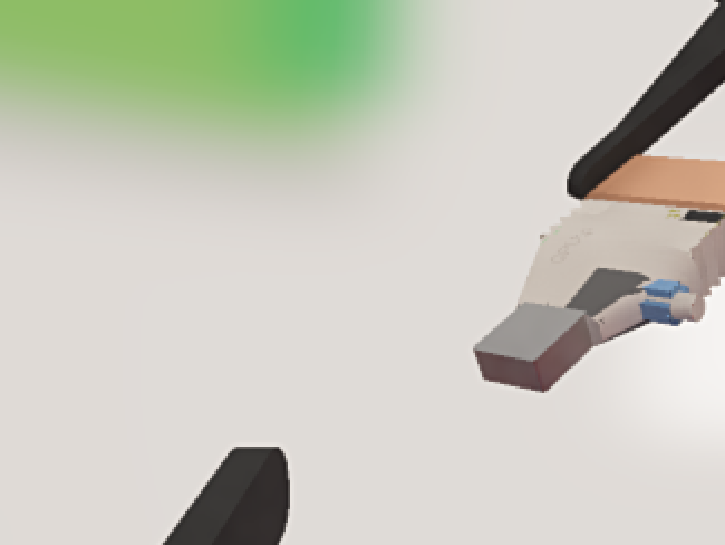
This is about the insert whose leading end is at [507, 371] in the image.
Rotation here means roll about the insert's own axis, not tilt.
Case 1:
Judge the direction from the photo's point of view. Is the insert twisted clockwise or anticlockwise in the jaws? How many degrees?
19° anticlockwise

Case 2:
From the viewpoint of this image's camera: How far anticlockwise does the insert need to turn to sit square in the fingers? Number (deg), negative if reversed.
-19

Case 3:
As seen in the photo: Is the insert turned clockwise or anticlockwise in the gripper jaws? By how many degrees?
19° anticlockwise
